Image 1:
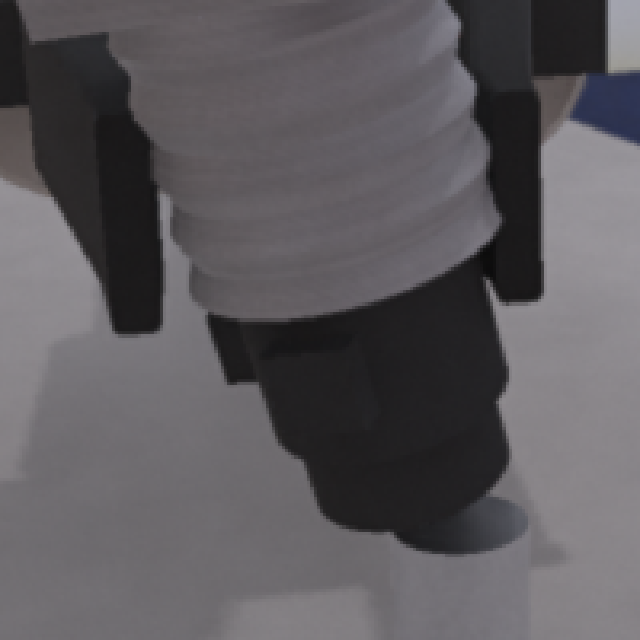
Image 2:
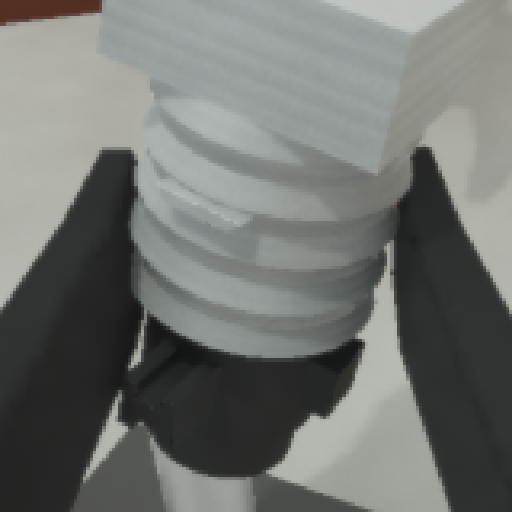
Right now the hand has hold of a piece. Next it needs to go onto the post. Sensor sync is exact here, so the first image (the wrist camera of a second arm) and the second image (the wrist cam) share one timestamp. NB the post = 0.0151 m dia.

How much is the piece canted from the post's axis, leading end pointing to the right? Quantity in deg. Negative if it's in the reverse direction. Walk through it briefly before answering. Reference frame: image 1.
Leading end at (413, 474)
50 mm back along its center line: (292, 52)
If it were straight, that would be at (395, 26)
The difference has a component of 101.7 px to the left
At about 9.95 px/mm, that's 101.7 / 9.95 = 10.2 mm
Its tail end leans asin(10.2 / 50) = 12° that way, so its leading end points to the right
Answer: 12

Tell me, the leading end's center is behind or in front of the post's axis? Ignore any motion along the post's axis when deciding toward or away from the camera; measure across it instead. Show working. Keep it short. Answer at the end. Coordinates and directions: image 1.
Image 1: leading end at (413, 474), post at (459, 522)
Image 2: leading end at (220, 425), post at (196, 423)
Let g be the gap along the axis, d the offset away from image 1's camera, and s the offset to the right in image 1
s ≈ -4.8 mm
In image 1 it looks 5.4 mm out along the axis: 0.9 g + 0.44 d + 0.01 s = 5.4
In image 2 it looks -0.8 mm out along the axis: 0.66 g - 0.71 d + 0.24 s = -0.8
Solving: g = 4.3 mm, d = 3.5 mm
Answer: Behind

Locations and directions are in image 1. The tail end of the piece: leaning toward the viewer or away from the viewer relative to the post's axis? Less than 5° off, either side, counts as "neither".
Toward
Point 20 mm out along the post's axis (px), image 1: (453, 350)
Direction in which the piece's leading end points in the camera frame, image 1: [0.22, 0.91, 0.36]
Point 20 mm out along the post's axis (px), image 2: (182, 332)
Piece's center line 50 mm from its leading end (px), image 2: (280, 136)
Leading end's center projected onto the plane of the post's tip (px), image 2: (222, 444)
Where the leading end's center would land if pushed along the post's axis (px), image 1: (415, 511)

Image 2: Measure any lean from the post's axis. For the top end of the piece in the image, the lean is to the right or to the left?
right

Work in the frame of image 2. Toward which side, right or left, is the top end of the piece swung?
right
